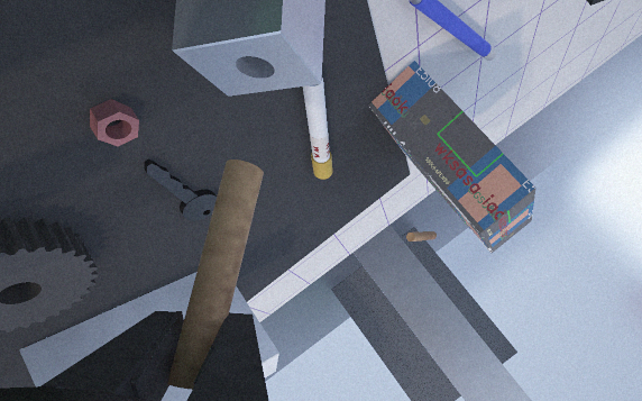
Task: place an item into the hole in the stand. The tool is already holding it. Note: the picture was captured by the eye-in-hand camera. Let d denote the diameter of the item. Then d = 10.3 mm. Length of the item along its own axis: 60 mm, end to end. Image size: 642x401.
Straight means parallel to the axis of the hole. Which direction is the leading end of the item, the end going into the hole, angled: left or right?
right
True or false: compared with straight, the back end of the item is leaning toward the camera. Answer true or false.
true
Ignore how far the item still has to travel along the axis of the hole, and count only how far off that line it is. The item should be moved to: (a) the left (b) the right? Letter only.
b
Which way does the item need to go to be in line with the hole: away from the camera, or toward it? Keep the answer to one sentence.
It needs to go toward the camera.
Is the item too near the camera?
No
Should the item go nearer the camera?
Yes
